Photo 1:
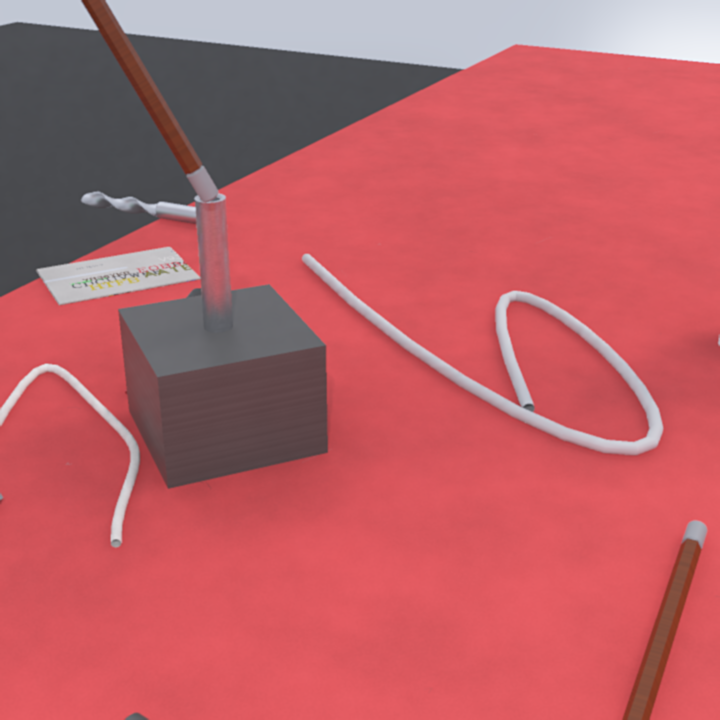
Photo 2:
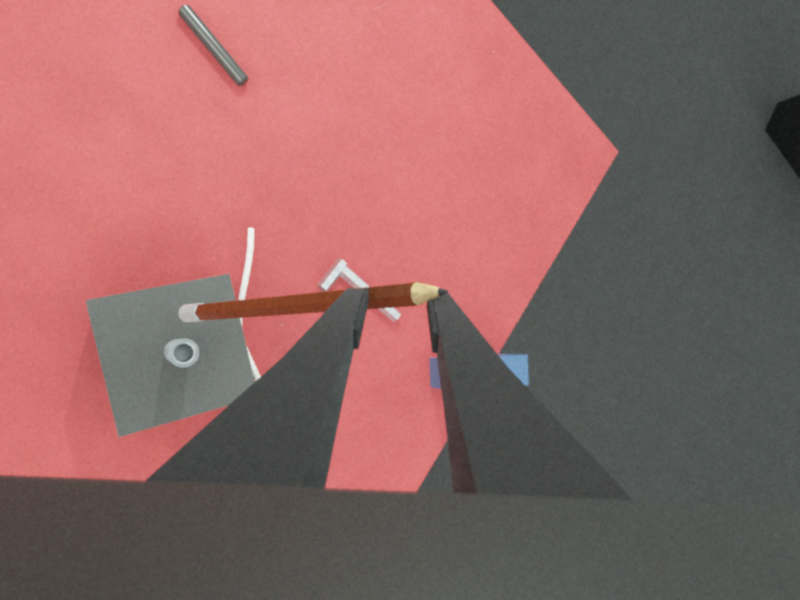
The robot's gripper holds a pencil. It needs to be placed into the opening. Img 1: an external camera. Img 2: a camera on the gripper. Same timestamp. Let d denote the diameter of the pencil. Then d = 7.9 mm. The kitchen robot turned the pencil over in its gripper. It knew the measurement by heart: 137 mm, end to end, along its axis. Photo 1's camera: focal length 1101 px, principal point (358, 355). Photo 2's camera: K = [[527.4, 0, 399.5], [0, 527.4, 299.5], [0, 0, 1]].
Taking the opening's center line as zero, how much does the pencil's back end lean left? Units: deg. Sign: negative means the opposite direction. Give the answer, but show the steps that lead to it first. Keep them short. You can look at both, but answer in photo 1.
Leading end at (211, 198)
50 mm back along its center line: (145, 88)
If it were straight, that would be at (203, 72)
The difference has a component of 58.5 px left
At about 2.66 px/mm, that's 58.5 / 2.66 = 22.0 mm
Its back end leans asin(22.0 / 50) = 26° that way, so its leading end points right
=> 26
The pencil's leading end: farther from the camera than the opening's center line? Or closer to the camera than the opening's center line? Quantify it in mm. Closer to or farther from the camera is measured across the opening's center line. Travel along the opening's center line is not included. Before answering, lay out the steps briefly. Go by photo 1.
Leading end at (211, 198), opening at (210, 197)
Gap along the axis ≈ 5.6 mm
Pushed straight in, it lands at (212, 211)
Its miss has a component of 13.6 px closer to the camera
Scale that way ≈ 0.78 px/mm
Offset = 13.6 / 0.78 = 17.4 mm
=> Closer, 17.4 mm
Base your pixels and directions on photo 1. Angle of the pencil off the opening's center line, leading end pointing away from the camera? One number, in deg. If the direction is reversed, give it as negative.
1
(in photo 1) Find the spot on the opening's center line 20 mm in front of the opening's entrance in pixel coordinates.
(207, 151)
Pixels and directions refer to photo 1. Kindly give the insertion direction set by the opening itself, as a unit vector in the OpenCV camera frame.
[0.00, 0.89, 0.45]
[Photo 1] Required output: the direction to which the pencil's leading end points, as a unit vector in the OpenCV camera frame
[0.43, 0.77, 0.47]
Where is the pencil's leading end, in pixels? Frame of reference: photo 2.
(185, 313)
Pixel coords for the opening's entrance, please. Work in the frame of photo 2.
(183, 352)
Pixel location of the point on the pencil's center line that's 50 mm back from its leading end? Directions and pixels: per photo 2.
(256, 307)
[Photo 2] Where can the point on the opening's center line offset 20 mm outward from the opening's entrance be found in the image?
(186, 353)
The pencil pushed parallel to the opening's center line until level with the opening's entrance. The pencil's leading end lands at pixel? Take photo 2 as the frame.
(185, 314)
